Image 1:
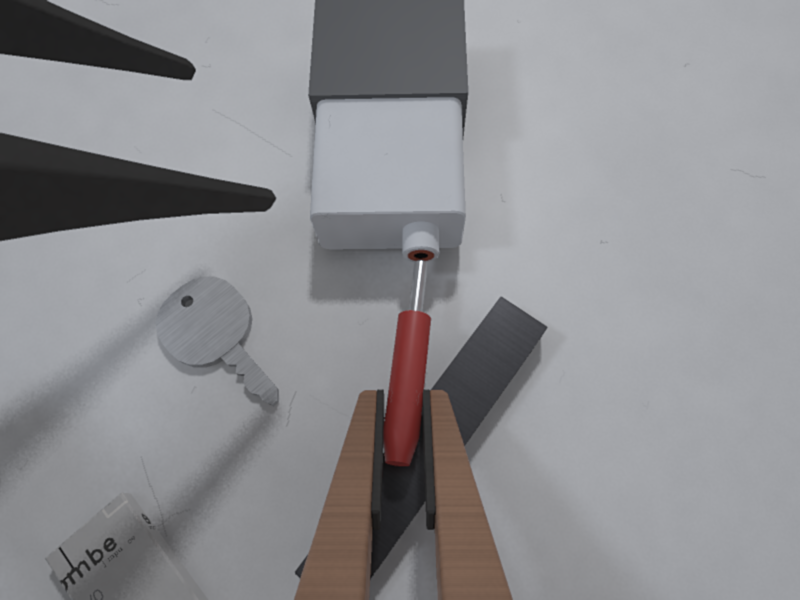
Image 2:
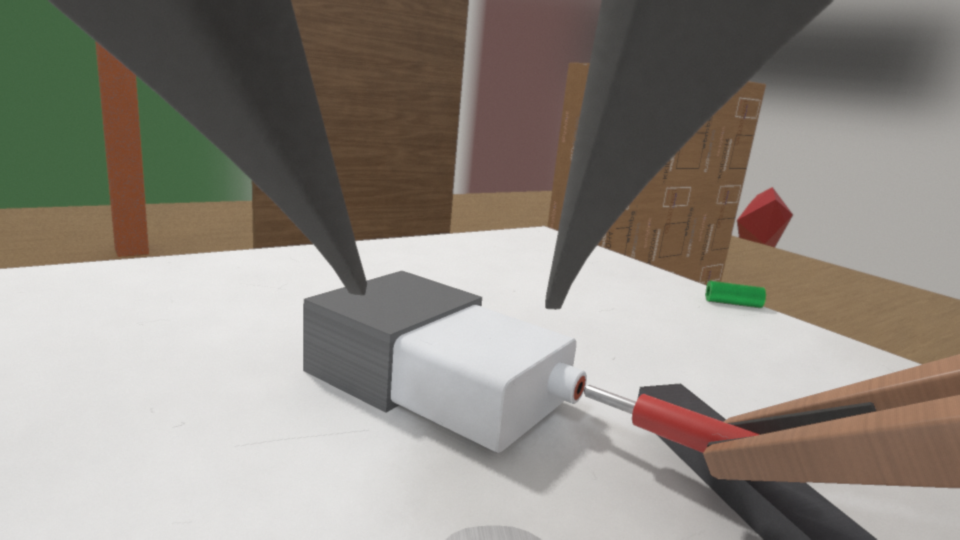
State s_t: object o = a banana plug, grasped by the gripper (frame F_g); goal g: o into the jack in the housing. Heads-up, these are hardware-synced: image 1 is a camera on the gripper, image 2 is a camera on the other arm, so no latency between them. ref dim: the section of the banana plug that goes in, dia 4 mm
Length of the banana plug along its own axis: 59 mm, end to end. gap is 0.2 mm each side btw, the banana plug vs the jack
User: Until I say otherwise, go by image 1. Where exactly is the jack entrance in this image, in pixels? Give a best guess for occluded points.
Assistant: [420, 255]
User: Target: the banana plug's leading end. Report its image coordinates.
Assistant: [421, 262]
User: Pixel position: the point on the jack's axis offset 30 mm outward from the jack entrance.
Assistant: [421, 352]
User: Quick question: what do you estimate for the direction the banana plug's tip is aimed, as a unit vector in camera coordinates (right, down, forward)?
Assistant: [0.12, -0.91, 0.41]
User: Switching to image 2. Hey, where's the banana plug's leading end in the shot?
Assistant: [586, 390]
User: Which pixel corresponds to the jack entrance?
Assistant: [579, 387]
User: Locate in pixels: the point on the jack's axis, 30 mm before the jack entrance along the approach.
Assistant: [674, 424]
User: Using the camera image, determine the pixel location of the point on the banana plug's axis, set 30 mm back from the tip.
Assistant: [679, 424]
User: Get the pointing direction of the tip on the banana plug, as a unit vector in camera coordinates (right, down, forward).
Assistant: [-0.75, -0.19, 0.63]
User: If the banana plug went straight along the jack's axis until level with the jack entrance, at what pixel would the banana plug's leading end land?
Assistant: [579, 387]
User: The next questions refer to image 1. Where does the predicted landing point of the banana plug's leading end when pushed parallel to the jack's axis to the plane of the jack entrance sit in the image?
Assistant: [421, 255]
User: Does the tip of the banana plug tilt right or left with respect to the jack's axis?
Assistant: right
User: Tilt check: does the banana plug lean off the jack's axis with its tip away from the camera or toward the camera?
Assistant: away
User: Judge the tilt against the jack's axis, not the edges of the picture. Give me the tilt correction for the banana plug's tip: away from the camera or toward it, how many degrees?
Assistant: Toward the camera, 4°
